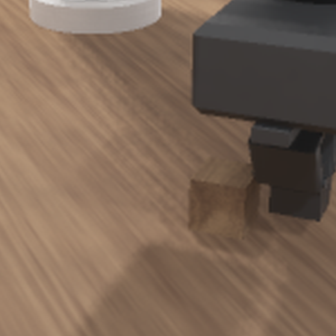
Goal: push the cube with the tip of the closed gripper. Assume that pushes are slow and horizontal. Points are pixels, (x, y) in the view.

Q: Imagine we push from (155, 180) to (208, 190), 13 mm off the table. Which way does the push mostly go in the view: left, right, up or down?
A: right

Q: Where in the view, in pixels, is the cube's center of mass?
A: (225, 197)

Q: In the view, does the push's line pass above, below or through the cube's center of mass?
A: Through it

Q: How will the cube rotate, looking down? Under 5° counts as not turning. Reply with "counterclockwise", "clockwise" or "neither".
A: neither
